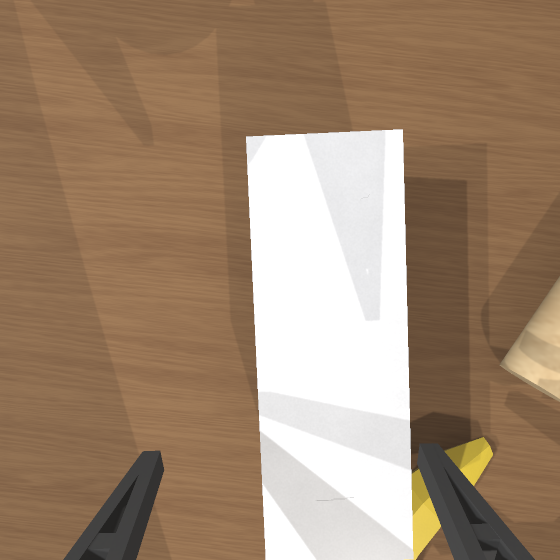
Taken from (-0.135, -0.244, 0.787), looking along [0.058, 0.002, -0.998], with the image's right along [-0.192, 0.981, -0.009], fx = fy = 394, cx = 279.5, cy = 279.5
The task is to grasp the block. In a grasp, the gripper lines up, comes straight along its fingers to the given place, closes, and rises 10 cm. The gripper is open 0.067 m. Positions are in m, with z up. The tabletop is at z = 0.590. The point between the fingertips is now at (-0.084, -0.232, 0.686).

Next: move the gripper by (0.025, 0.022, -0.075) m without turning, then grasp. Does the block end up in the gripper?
Yes.
